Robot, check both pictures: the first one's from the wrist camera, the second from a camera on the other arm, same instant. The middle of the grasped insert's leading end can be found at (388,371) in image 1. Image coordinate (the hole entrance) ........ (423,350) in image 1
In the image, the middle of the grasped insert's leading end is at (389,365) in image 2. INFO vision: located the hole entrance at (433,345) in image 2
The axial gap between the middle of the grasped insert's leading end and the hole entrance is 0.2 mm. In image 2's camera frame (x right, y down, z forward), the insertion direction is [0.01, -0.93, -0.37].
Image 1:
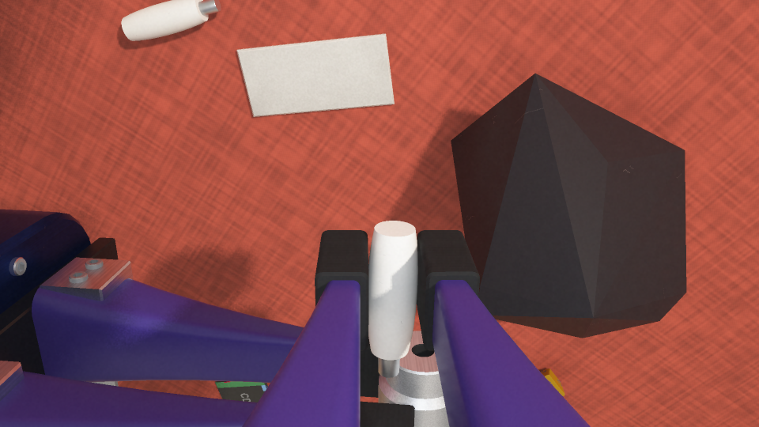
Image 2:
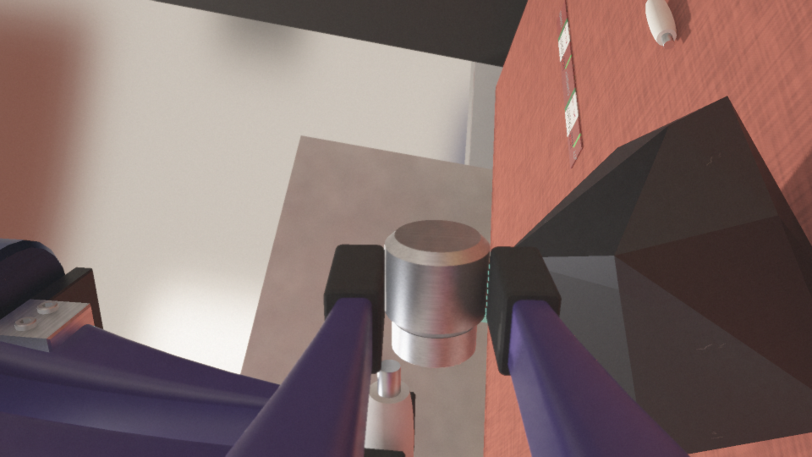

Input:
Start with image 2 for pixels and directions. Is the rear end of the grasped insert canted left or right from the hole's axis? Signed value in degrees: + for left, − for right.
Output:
0.0
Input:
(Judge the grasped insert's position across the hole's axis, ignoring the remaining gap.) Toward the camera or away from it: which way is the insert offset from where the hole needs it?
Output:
Toward
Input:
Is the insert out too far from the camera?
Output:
No
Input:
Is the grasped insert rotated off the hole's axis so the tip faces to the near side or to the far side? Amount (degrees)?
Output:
near side, 0.9°
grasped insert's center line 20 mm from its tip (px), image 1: (392,288)
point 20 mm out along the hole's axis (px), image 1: (427,271)
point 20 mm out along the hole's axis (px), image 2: (430,426)
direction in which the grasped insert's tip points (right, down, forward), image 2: [0.01, -0.93, -0.38]
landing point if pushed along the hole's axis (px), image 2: (389,365)
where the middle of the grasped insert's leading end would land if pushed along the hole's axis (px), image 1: (388,372)
